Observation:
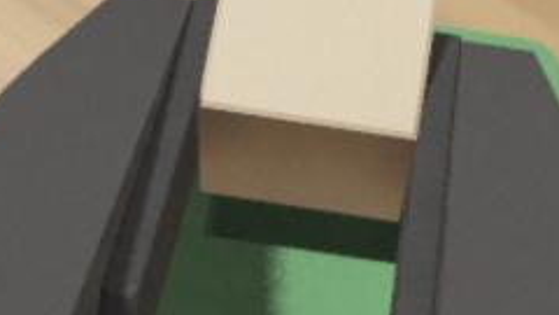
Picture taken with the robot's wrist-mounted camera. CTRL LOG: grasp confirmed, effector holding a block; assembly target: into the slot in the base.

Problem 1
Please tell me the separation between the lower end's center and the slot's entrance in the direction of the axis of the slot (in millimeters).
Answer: 5.4
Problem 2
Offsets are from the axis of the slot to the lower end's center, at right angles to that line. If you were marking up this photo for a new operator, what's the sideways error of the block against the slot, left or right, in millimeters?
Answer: Left, 1.0 mm
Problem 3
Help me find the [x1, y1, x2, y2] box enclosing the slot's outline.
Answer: [202, 74, 437, 267]
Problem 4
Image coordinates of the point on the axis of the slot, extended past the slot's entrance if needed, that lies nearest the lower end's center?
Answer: [324, 147]
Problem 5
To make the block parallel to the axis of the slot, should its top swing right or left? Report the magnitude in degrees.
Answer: 0°
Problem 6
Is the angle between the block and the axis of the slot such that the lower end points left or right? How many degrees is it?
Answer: 0°
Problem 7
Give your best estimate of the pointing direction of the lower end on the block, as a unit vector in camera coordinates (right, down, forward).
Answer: [-0.11, 0.50, 0.86]
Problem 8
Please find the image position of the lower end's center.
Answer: [312, 133]
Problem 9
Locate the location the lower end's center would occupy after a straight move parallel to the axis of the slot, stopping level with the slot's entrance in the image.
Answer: [310, 154]
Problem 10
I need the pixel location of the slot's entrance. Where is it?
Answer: [322, 169]
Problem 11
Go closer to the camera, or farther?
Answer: Closer.
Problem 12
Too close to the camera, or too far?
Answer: Too far.
